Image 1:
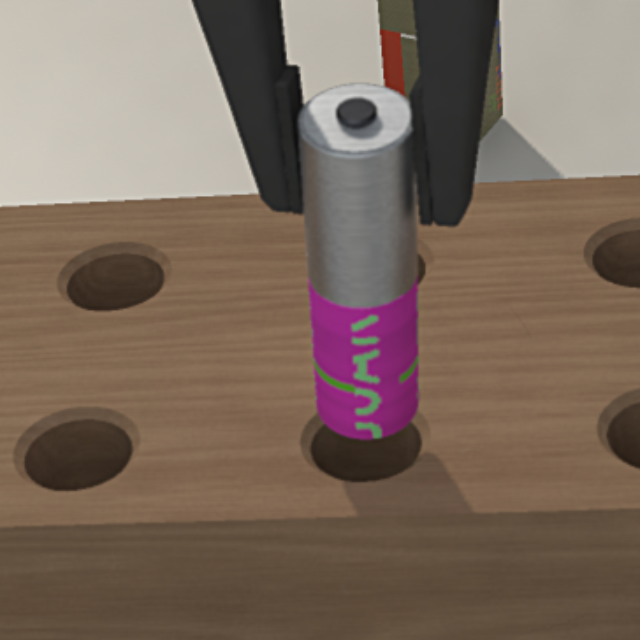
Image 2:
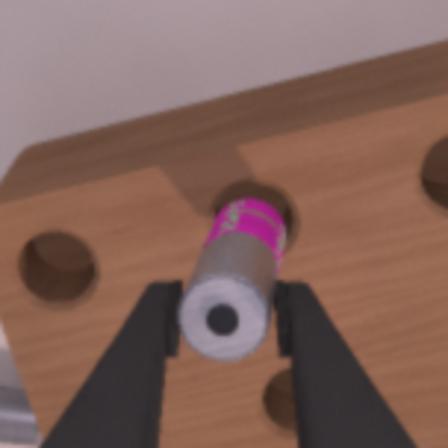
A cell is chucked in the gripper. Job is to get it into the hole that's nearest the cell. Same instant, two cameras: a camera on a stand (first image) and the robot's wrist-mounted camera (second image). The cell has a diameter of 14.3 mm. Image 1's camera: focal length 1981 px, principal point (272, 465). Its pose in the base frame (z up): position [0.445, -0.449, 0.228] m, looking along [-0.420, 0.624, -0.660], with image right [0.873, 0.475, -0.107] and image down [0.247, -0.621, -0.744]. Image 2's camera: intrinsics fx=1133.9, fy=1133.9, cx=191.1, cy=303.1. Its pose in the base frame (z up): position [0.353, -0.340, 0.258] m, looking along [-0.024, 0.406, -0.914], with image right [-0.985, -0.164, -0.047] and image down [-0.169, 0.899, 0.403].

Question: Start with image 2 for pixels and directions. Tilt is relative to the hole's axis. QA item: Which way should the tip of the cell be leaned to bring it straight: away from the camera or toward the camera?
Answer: The tip should be leaned 5° toward the camera.
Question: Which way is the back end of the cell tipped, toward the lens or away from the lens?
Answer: Toward the lens
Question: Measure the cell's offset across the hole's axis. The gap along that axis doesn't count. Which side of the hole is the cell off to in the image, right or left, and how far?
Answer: Left, 1 mm
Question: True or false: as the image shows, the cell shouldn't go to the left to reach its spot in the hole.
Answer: True
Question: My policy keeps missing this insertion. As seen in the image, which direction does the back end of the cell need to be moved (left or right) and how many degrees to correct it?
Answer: Right, 4 degrees
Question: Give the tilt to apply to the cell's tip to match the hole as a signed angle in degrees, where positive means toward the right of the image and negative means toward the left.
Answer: -4°
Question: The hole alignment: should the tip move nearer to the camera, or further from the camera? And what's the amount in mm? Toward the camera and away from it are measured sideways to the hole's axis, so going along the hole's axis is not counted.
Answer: 0 mm
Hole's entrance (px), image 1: (365, 438)
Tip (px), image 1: (367, 403)
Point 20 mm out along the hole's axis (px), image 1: (354, 326)
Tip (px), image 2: (249, 234)
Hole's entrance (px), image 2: (253, 223)
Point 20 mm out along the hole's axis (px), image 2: (253, 260)
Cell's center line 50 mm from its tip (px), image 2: (223, 318)
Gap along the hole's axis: 7 mm
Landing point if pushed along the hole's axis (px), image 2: (249, 223)
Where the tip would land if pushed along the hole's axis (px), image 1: (370, 439)
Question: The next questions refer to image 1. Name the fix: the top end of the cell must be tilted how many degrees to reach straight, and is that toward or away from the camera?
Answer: 7 degrees away from the camera
